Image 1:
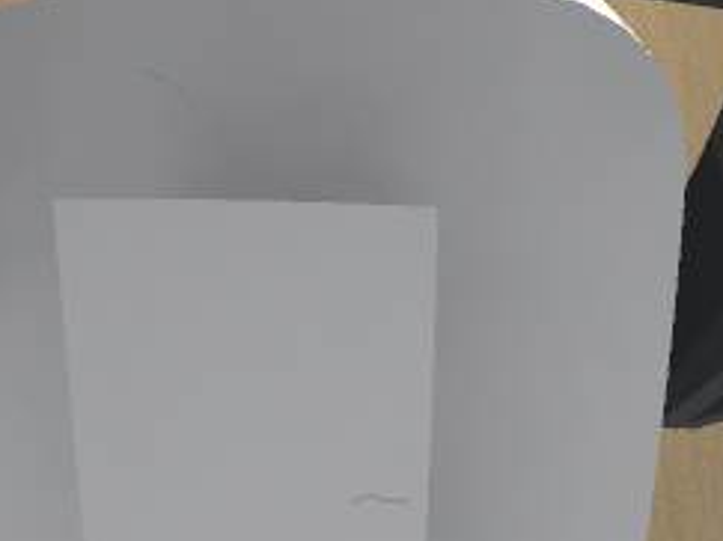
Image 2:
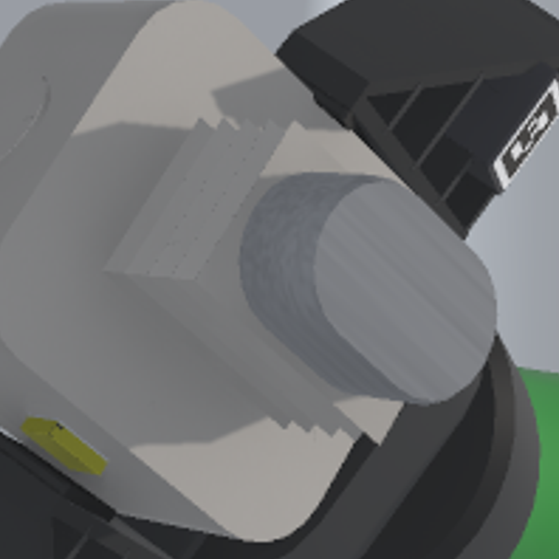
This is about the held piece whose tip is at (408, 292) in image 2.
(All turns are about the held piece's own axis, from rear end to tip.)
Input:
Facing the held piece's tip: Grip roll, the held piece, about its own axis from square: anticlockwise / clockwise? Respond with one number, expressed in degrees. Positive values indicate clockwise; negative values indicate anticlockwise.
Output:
+3

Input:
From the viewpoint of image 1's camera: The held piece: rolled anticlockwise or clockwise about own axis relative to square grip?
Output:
anticlockwise
